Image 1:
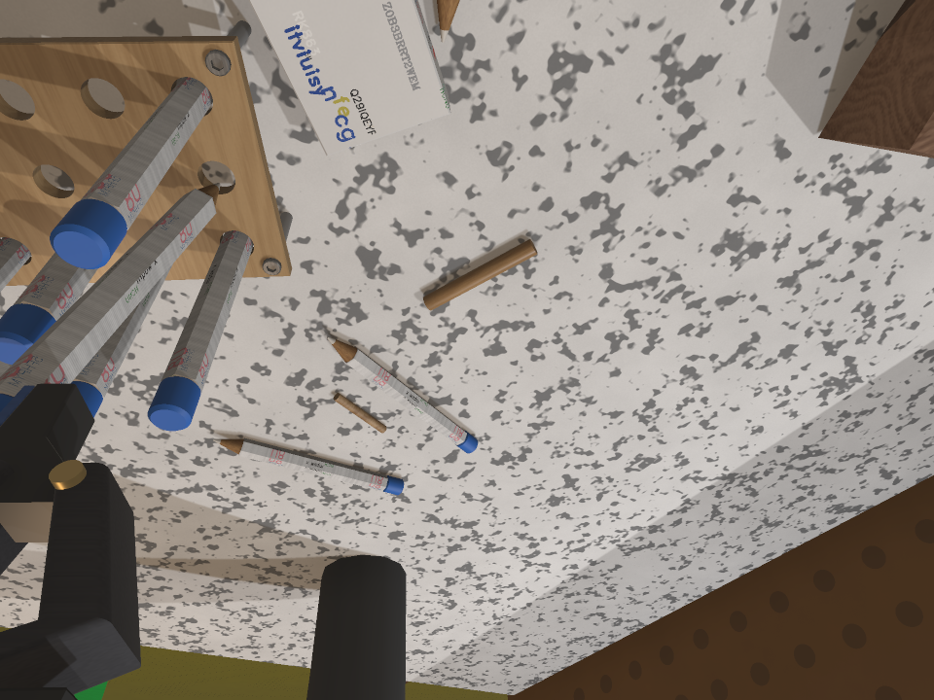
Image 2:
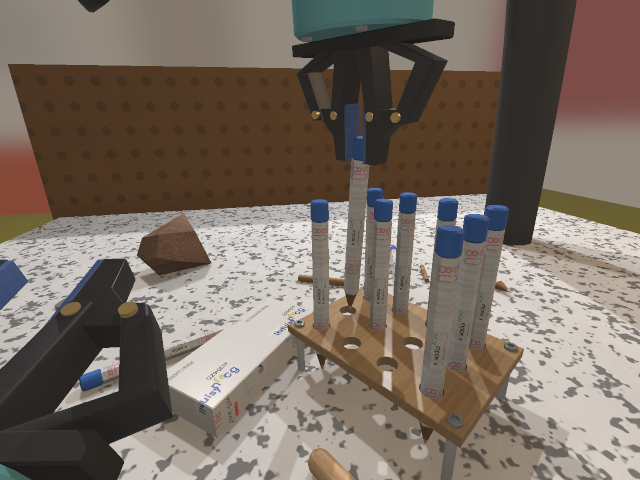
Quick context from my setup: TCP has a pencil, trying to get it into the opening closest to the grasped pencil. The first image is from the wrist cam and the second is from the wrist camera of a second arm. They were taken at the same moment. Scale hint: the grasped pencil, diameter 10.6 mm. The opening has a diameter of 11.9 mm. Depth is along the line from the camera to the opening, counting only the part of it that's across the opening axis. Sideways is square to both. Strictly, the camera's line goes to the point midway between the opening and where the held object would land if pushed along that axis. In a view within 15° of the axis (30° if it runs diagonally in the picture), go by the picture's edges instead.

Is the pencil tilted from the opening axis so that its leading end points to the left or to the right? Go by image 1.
right
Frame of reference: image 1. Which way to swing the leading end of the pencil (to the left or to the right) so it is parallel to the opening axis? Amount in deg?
left, 8°
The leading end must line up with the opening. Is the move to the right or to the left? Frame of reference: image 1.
left
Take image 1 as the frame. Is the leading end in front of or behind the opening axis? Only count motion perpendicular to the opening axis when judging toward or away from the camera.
behind
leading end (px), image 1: (218, 184)
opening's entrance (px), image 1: (216, 178)
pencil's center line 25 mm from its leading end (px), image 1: (187, 217)
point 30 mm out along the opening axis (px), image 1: (192, 225)
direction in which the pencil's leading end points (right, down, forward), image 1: [0.04, -0.63, 0.78]
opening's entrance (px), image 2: (347, 310)
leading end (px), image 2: (349, 308)
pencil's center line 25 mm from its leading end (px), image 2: (351, 279)
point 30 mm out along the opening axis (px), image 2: (348, 271)
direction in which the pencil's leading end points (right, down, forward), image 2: [-0.02, 0.89, 0.45]
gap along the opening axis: 0.2 mm
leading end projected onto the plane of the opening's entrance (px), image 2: (349, 309)
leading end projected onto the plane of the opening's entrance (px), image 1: (218, 183)
